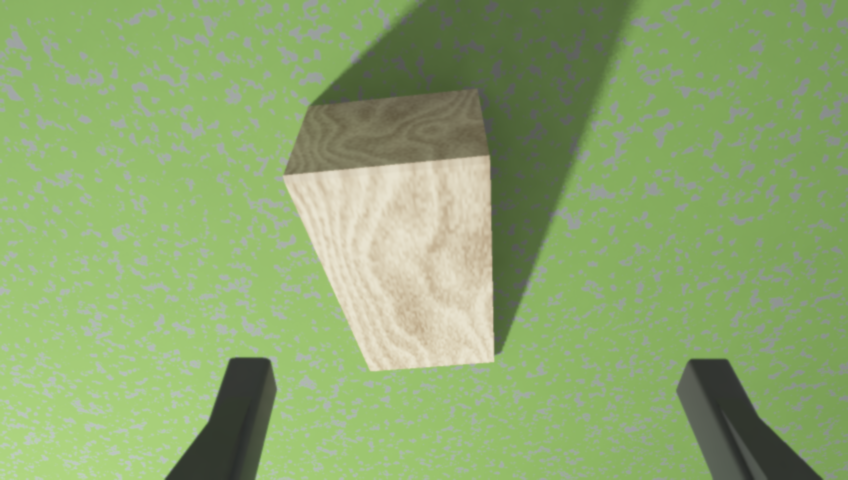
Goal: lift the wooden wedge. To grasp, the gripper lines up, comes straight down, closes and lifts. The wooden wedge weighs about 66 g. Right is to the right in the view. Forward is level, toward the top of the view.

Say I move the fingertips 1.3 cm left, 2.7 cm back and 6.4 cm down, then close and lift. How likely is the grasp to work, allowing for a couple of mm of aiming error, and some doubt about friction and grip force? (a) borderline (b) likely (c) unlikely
a

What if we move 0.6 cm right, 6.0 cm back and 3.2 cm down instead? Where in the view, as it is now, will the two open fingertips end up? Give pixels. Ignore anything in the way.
(351, 428) and (607, 428)
